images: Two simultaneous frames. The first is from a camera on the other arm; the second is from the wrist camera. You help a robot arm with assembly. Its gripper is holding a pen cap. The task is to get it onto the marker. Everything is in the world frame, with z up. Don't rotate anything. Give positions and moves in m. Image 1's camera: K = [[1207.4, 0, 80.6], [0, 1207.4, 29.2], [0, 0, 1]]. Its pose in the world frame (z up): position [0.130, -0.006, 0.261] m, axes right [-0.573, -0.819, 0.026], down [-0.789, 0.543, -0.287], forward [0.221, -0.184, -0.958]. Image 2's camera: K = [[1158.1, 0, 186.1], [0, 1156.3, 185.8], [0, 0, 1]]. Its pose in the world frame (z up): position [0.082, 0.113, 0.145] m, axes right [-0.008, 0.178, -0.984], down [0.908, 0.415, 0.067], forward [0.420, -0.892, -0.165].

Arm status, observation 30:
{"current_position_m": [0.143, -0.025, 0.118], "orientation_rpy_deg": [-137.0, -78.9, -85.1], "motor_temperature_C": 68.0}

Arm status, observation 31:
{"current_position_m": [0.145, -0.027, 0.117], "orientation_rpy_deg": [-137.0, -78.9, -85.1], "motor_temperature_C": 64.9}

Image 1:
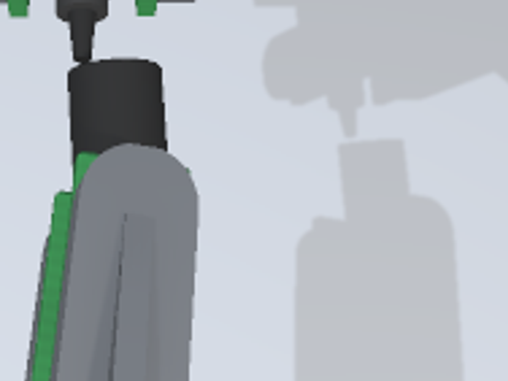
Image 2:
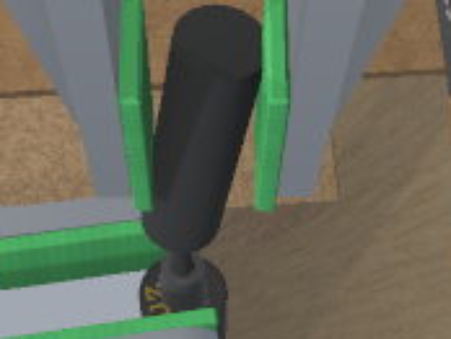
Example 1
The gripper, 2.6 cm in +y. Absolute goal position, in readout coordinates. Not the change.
[0.145, -0.001, 0.117]
